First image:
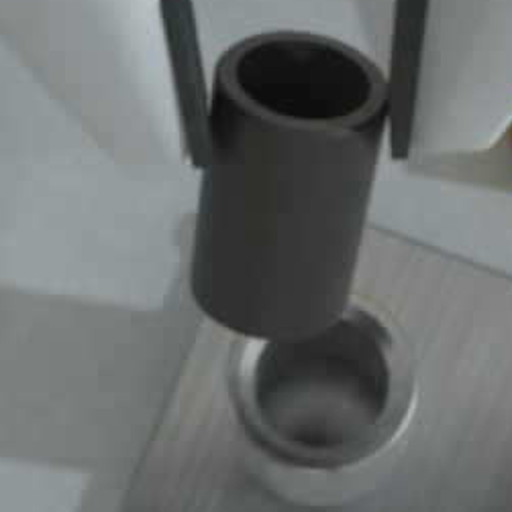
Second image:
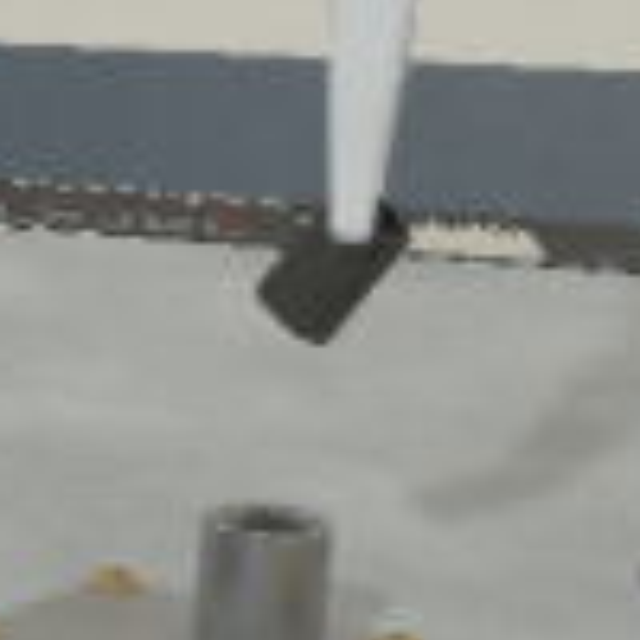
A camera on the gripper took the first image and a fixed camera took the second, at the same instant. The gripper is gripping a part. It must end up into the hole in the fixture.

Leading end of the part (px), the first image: [269, 286]
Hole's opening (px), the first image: [321, 378]
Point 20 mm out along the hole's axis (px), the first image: [320, 320]
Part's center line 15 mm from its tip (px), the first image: [295, 126]
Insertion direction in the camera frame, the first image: [0.03, 0.13, 0.99]
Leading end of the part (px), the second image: [293, 313]
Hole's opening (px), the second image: [268, 518]
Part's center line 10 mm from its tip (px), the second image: [336, 260]
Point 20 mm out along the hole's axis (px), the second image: [281, 377]
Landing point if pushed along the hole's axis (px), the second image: [275, 512]
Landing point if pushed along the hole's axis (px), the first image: [278, 373]
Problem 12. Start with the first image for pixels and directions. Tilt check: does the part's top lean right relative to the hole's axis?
Yes
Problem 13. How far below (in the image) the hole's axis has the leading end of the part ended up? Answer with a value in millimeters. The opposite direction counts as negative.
-0.5
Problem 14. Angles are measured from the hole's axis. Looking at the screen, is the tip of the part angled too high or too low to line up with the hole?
Too low
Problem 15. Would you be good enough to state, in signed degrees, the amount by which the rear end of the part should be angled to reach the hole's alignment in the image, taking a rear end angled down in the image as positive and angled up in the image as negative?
+32°
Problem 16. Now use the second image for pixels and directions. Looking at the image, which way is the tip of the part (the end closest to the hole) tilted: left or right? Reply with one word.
left
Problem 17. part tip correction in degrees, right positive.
31
